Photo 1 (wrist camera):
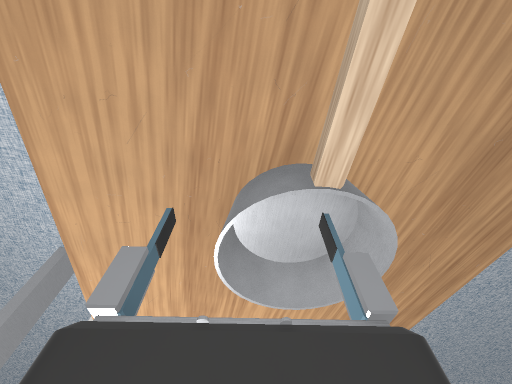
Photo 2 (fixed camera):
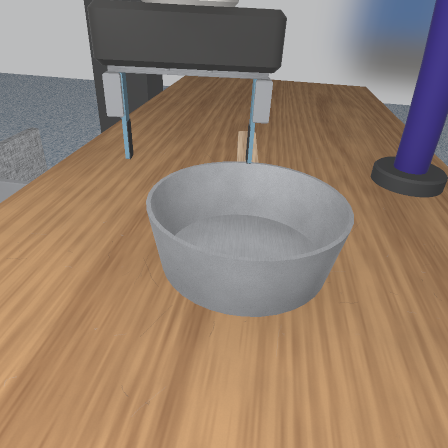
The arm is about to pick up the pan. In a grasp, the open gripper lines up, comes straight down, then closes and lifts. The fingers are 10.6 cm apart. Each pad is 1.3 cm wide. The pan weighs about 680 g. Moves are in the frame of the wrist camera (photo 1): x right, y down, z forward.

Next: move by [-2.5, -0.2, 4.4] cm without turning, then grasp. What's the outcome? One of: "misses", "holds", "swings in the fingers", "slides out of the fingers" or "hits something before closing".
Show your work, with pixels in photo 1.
Open fingertips: [165, 207] and [280, 211]
Their height above the table: 2.9 cm
Way in: clear.
The fingers overlap it by 2.9 cm from their tips.
Width at the pads: 1.4 cm
Once gripped, the pads press on it about 25° from head-on.
Weight: about 680 g
Center of mass: [298, 228], 7.5 cm horizontally from the middle of where it's gripped
That's more twist than the pads can resist.
Answer: swings in the fingers
